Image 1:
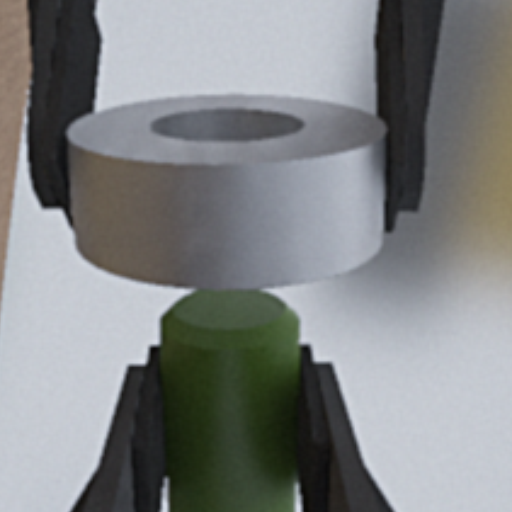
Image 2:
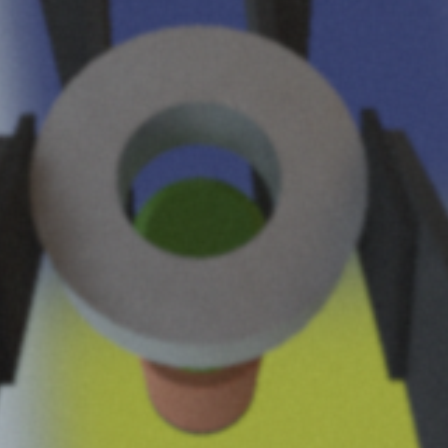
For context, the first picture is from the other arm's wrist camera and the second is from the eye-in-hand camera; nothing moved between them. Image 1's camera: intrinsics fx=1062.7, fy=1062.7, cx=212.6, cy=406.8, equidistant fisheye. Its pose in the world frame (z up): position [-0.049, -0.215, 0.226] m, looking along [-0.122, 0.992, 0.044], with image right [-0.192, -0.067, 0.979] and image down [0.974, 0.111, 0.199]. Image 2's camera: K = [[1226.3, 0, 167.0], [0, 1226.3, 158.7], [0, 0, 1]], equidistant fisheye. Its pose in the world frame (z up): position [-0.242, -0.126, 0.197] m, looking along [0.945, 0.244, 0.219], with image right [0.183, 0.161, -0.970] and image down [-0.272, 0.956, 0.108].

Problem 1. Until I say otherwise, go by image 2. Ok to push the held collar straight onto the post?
Yes. It's lined up and straight, so guide it straight on.
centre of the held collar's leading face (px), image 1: (228, 235)
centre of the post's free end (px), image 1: (229, 306)
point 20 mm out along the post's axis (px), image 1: (227, 166)
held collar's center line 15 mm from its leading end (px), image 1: (226, 126)
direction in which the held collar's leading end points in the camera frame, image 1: [0.02, 0.88, 0.47]
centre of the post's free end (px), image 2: (199, 237)
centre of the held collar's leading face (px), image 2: (199, 215)
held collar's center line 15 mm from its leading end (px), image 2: (198, 179)
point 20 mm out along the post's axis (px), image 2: (199, 193)
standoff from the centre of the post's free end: 10 mm
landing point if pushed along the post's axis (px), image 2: (199, 237)
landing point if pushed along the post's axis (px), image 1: (229, 306)
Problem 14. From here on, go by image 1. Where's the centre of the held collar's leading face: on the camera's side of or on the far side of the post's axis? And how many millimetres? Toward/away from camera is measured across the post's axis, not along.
0 mm
